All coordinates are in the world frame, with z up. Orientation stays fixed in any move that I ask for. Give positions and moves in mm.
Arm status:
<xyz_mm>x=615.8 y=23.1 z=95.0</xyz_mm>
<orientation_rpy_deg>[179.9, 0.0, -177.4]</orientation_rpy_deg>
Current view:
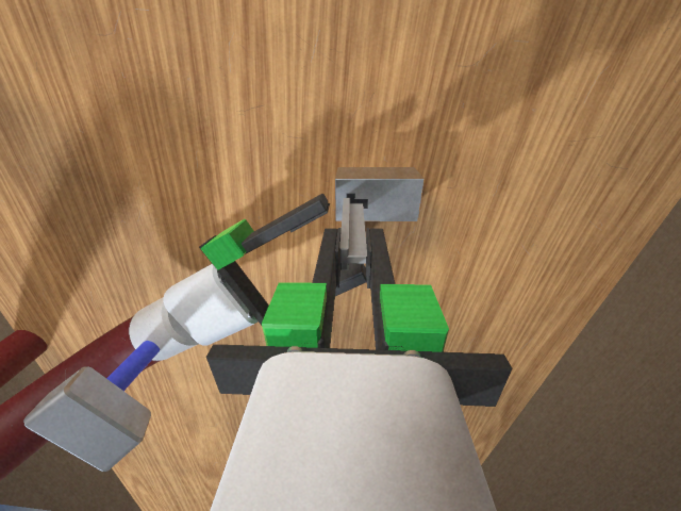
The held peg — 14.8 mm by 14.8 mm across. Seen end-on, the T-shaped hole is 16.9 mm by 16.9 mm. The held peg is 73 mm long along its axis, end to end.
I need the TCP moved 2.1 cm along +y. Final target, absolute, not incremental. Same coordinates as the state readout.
x=615.8 y=44.1 z=95.0
